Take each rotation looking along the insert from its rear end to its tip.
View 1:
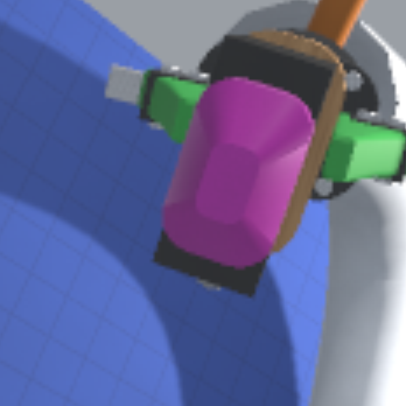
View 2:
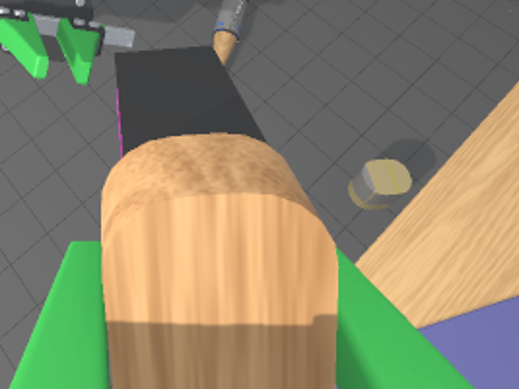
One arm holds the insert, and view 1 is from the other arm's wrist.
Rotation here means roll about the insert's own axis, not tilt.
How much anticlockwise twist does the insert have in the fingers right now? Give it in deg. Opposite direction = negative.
5

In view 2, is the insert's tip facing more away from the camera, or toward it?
Away

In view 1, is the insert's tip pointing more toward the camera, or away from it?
Toward

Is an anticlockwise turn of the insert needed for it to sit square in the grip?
No
